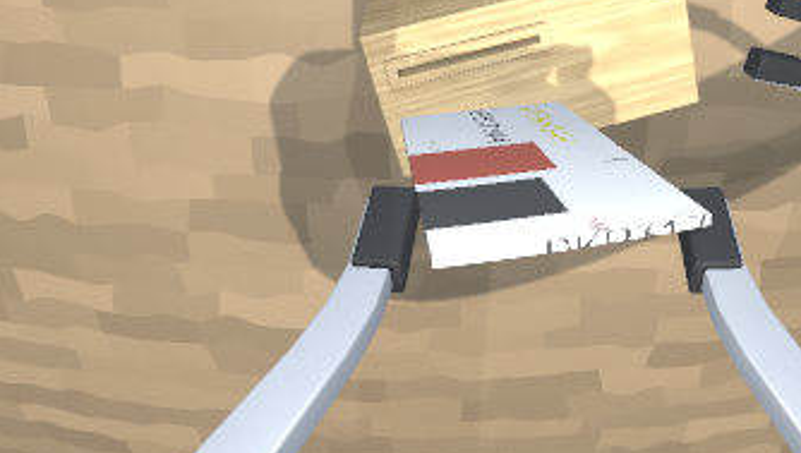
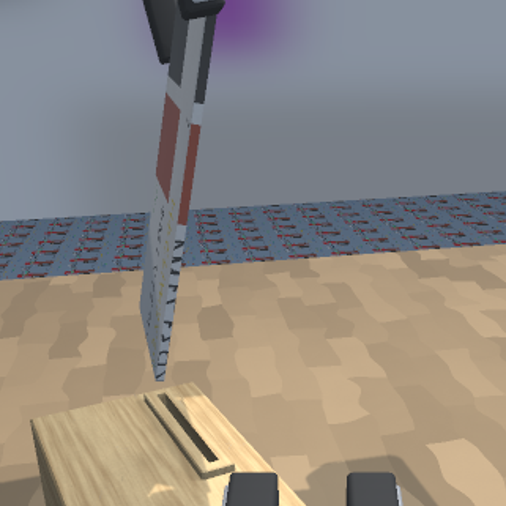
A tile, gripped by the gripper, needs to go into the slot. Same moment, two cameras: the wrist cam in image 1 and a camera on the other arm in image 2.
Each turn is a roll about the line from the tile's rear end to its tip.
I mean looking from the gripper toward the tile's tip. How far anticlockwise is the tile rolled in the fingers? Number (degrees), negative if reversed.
+3.4

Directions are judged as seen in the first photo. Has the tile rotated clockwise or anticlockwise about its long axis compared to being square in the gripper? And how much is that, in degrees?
3.4 degrees anticlockwise

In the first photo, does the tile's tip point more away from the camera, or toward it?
Away

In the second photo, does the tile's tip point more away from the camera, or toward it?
Away

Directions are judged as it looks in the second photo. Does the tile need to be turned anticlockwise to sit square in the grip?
No
